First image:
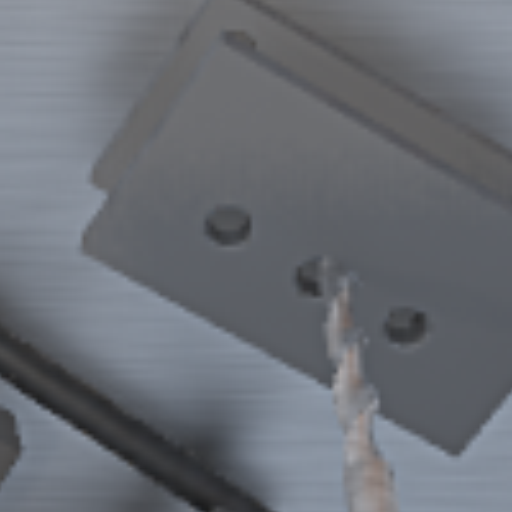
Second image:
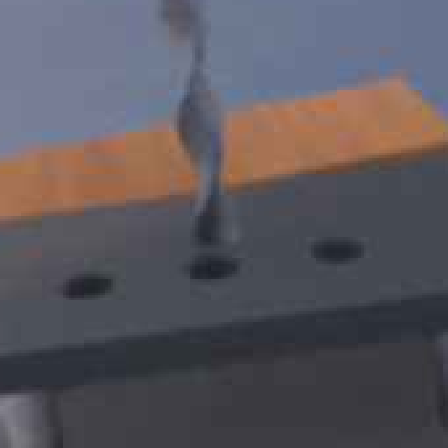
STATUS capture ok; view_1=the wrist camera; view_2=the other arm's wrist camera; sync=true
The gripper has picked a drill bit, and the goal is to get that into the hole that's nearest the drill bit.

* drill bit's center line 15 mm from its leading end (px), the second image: [195, 96]
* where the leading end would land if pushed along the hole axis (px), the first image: [337, 264]
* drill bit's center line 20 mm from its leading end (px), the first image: [352, 366]
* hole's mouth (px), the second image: [213, 266]
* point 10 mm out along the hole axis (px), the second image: [198, 170]

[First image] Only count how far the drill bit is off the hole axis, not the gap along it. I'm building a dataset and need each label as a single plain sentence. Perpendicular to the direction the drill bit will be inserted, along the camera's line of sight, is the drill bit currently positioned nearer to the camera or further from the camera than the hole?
It is positioned nearer to the camera.
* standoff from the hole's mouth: 1.2 mm
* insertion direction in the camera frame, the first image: [0.00, -0.40, 0.92]
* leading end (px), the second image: [217, 241]
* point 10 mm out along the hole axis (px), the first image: [324, 325]
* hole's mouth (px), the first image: [318, 279]
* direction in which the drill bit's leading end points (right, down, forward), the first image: [0.00, -0.40, 0.92]
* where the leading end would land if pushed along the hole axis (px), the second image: [219, 252]
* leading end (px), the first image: [338, 270]
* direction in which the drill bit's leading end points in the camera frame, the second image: [0.14, 0.92, 0.37]

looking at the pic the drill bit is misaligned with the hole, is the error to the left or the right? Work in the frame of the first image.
to the right

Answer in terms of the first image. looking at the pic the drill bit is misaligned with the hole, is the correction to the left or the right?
to the left

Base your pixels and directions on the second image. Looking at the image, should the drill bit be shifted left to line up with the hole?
Yes

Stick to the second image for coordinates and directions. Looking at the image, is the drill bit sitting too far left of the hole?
No
